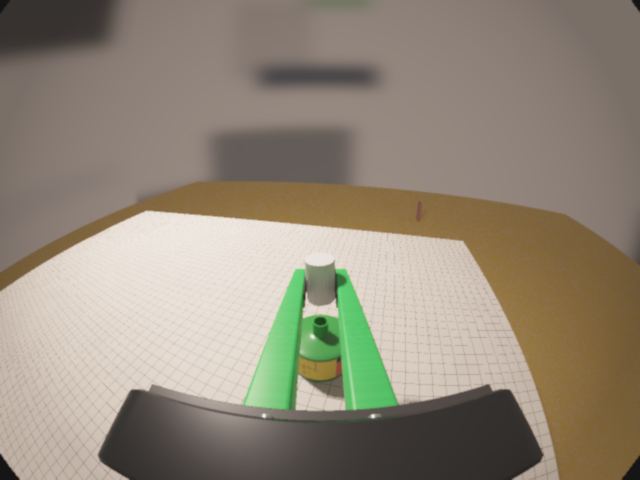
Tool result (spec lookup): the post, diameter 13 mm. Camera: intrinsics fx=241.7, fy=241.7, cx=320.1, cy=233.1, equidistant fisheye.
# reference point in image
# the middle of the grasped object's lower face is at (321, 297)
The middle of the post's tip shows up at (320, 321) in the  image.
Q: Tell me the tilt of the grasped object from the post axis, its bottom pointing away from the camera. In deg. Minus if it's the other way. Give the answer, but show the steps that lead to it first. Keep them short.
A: If it were straight, the grasped object would be seen about 52° from end-on
It's seen about 55° from end-on
Its tail end leans 55 - 52 = 3° further from the camera, so its bottom points nearer to the camera
Answer: -3
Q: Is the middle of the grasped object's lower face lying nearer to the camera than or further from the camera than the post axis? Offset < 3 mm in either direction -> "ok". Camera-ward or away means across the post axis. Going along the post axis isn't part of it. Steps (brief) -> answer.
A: Bottom at (321, 297), post at (320, 321)
Gap along the axis ≈ 33.9 mm
Pushed straight on, it lands at (321, 332)
Its miss has a component of 11.2 px nearer to the camera
Scale that way ≈ 0.88 px/mm
Offset = 11.2 / 0.88 = 12.7 mm
Answer: nearer
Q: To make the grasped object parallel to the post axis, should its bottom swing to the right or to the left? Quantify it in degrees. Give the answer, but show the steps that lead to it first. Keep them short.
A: Bottom at (321, 297)
20 mm back along its center line: (320, 272)
If it were straight, that would be at (321, 273)
The difference has a component of 1.1 px to the left
At about 1.57 px/mm, that's 1.1 / 1.57 = 0.7 mm
Its tail end leans asin(0.7 / 20) = 2° that way, so its bottom points to the right
Answer: left, 2°
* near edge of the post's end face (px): (320, 326)
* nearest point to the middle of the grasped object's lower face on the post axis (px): (320, 287)
